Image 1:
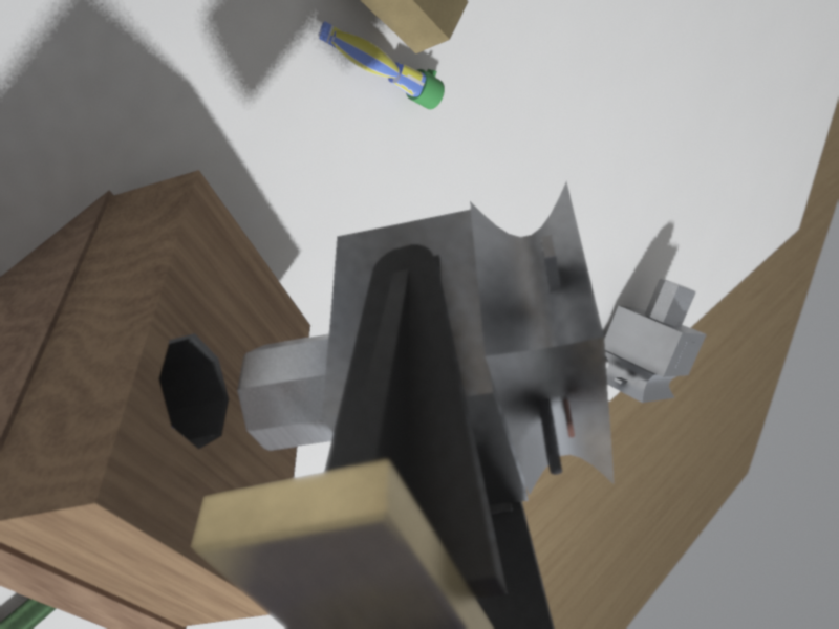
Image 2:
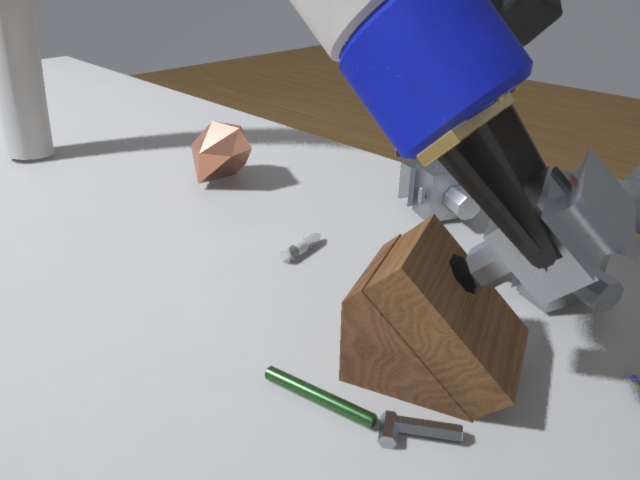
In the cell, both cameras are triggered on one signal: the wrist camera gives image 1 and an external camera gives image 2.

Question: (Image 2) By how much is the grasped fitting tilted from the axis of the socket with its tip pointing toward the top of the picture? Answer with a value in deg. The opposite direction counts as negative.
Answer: 1

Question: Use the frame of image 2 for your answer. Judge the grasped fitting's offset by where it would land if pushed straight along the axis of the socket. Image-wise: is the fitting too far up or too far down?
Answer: Too far down

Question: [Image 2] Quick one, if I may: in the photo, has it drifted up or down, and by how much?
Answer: Down, 2 mm

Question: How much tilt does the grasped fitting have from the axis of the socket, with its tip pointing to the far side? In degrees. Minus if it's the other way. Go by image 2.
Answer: 4

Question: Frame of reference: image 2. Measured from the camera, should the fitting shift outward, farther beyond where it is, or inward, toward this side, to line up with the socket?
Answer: Outward

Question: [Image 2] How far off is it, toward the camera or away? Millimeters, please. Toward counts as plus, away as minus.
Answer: +7 mm
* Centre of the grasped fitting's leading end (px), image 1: (262, 397)
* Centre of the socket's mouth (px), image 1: (196, 389)
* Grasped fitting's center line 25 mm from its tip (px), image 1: (366, 380)
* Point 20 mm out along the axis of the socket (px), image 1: (277, 372)
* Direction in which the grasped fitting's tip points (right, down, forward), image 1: [-0.97, 0.17, 0.17]
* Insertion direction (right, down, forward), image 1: [-0.95, 0.22, 0.21]
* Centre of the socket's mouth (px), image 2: (464, 273)
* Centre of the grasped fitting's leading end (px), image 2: (480, 269)
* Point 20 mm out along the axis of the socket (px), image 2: (494, 257)
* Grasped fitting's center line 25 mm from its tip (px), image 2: (519, 248)
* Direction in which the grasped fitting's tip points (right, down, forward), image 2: [-0.61, 0.46, 0.65]
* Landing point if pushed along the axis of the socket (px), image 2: (461, 279)
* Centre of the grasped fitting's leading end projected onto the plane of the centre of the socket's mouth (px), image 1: (213, 407)
